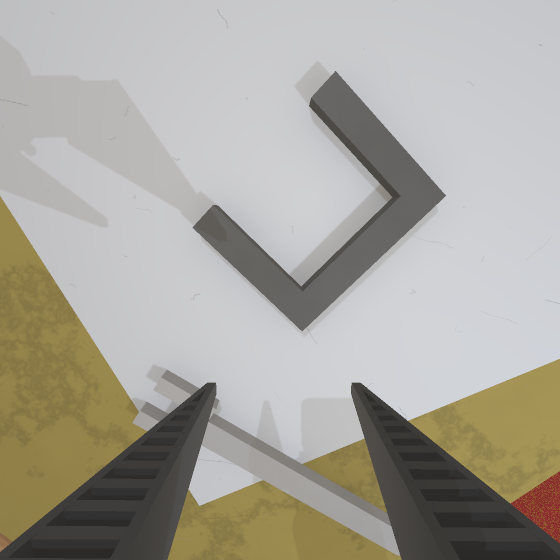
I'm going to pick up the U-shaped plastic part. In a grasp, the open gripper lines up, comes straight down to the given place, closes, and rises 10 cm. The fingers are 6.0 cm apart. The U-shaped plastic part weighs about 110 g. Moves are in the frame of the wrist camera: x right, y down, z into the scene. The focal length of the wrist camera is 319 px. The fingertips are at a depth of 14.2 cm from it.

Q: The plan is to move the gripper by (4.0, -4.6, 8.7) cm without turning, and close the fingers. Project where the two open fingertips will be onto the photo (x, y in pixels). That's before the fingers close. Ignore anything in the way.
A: (295, 283) and (379, 283)

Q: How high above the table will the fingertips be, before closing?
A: 2.4 cm

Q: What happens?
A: The fingers miss it, and close on air.
